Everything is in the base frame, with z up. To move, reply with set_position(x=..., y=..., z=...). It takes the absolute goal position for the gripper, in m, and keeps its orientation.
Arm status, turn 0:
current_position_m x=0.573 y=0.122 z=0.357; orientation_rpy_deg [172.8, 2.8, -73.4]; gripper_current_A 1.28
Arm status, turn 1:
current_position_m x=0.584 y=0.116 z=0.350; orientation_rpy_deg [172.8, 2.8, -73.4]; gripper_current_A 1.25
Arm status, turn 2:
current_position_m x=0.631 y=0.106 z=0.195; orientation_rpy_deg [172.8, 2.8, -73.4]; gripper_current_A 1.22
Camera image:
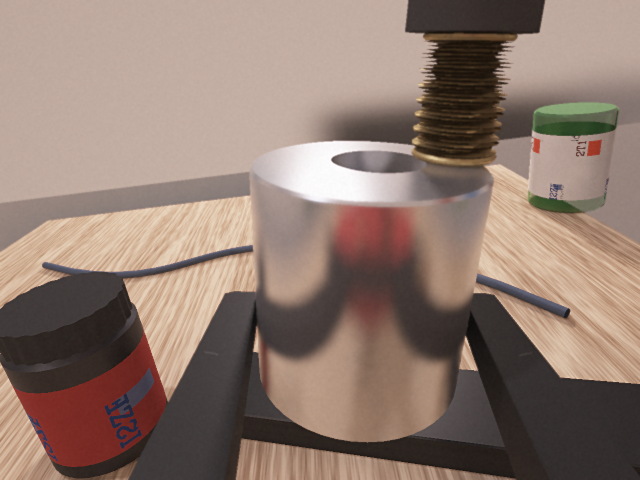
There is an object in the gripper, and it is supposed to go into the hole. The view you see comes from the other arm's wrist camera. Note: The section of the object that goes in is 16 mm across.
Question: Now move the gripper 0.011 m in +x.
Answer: set_position(x=0.642, y=0.106, z=0.195)
